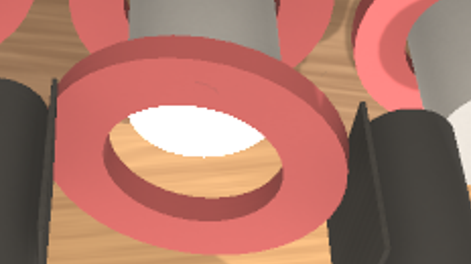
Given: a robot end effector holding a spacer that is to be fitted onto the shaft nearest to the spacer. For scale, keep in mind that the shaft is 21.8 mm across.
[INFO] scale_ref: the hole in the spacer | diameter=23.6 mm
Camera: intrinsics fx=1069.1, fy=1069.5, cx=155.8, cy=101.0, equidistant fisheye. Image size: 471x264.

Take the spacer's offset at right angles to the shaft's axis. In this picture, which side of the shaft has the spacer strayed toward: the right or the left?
It has strayed toward the left.
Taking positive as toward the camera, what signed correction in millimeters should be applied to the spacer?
-0.7 mm
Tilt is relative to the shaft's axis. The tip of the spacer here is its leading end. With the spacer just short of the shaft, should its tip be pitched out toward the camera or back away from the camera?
Back away from the camera
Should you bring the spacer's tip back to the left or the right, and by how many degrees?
The left, 9°
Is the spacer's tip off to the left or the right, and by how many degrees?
The right, 9°
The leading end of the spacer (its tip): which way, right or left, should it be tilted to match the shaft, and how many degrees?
Left, 9°
